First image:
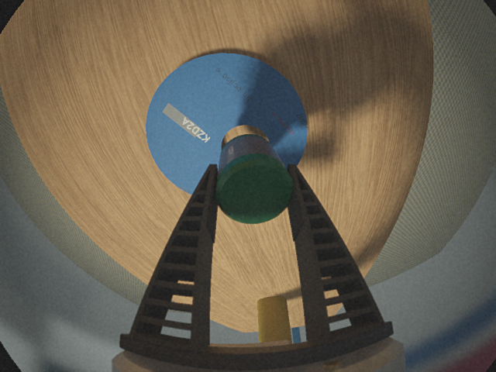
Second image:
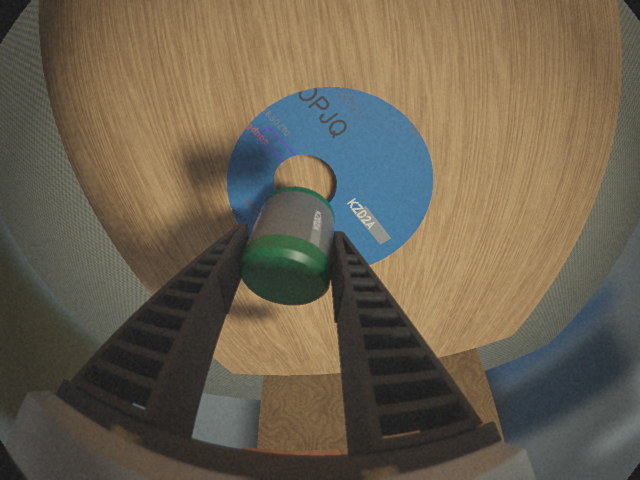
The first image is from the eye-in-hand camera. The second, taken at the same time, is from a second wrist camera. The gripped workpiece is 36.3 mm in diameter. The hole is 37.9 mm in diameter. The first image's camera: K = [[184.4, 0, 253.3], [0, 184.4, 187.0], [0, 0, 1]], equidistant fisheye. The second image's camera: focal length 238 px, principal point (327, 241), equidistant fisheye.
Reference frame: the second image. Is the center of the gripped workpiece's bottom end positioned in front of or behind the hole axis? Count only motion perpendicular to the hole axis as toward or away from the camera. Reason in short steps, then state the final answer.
The second image: leading end at (298, 215), hole at (304, 185)
The first image: leading end at (247, 160), hole at (245, 148)
Let g be the gap along the axis, d the offset away from the second image's camera, and s the offset to the right in the second image
s ≈ -1.1 mm
In the second image it looks 15.1 mm out along the axis: 0.43 g + 0.9 d + 0.01 s = 15.1
In the first image it looks 7.8 mm out along the axis: 0.44 g - 0.89 d - 0.06 s = 7.8
Solving: g = 26.2 mm, d = 4.3 mm
Final answer: Behind

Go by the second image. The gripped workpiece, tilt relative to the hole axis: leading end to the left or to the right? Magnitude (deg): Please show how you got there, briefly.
Leading end at (298, 215)
30 mm back along its center line: (287, 260)
If it were straight, that would be at (293, 255)
The difference has a component of 5.1 px to the left
At about 2.45 px/mm, that's 5.1 / 2.45 = 2.1 mm
Its tail end leans asin(2.1 / 30) = 4° that way, so its leading end points to the right
Final answer: Right, 4°

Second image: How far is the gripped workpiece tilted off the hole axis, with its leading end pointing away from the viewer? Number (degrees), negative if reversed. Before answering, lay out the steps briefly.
If it were straight, the gripped workpiece would be seen about 33° from end-on
It's seen about 40° from end-on
Its tail end leans 40 - 33 = 7° away from the viewer, so its leading end points toward the viewer
Final answer: -7

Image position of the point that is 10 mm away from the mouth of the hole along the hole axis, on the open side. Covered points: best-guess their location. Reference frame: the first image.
(245, 154)

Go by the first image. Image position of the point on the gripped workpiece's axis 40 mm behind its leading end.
(255, 195)

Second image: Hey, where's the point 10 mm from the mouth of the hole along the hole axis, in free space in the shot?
(303, 193)

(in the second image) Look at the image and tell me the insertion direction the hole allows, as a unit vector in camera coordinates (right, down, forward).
[-0.02, -0.63, 0.78]

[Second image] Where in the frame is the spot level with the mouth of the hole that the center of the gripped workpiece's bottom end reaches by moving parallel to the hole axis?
(301, 191)

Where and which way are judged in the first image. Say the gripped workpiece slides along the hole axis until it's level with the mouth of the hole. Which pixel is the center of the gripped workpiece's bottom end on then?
(247, 143)
